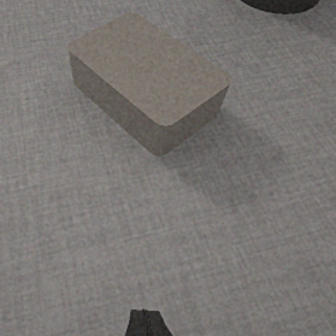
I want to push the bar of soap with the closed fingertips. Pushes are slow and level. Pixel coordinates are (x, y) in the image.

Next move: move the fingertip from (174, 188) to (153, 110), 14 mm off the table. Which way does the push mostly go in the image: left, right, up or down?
up

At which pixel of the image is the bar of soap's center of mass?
(144, 79)

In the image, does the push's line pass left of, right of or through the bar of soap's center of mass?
Through it

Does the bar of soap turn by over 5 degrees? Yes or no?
No
